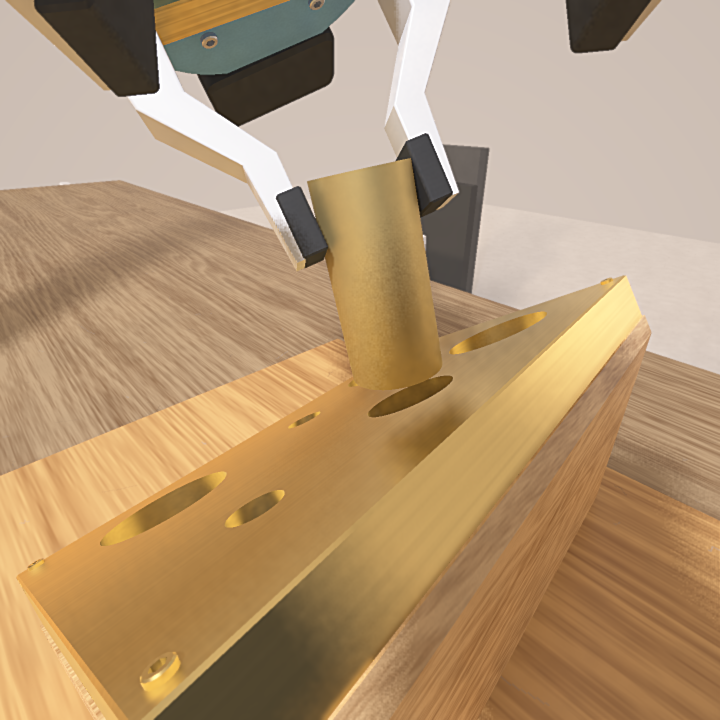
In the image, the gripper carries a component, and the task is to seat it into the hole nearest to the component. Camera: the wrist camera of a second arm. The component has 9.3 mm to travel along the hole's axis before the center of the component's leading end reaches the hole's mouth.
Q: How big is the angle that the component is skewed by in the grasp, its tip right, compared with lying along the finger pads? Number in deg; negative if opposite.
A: -9
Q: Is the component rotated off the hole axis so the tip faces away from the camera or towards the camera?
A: away
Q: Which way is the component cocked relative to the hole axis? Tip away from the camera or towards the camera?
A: away
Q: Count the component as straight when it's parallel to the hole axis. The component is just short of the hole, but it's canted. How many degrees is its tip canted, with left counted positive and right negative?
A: +12°
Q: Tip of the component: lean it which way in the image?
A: Right
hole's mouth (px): (409, 395)
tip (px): (397, 368)
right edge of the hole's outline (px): (452, 376)
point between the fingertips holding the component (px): (375, 232)
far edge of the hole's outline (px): (406, 387)
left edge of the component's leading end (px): (353, 379)
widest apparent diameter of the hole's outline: 93 px
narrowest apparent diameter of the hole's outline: 19 px
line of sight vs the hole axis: 78 degrees
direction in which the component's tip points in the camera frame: [0.20, 0.91, 0.37]
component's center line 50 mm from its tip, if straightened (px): (327, 215)
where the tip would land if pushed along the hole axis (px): (409, 396)
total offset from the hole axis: 1.2 mm
